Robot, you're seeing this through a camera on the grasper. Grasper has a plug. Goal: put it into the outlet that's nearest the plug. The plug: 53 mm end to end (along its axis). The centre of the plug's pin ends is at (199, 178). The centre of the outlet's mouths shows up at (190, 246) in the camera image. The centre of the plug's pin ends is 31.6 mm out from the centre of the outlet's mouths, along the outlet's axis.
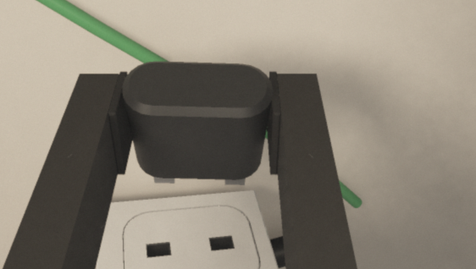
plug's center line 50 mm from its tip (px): (198, 91)
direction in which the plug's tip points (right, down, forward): [-0.04, 0.55, 0.83]
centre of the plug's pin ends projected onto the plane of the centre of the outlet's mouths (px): (197, 245)
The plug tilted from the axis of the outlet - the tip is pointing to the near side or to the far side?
far side
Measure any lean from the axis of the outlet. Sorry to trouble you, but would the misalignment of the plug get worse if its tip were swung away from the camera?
Yes
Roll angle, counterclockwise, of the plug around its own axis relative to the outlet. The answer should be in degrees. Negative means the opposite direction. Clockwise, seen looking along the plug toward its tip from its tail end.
-10
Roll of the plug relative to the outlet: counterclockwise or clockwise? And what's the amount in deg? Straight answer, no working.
clockwise, 10°
